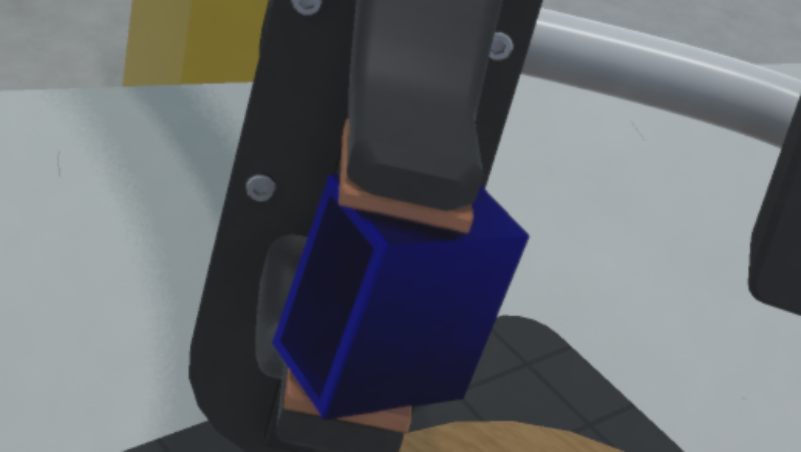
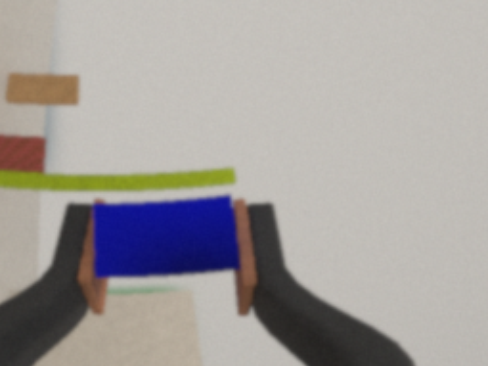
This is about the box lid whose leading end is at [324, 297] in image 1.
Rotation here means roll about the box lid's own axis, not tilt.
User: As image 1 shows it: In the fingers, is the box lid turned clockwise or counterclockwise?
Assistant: Clockwise

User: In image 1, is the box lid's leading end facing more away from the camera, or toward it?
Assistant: Toward

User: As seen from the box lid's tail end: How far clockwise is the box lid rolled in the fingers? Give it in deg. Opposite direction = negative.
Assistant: -4
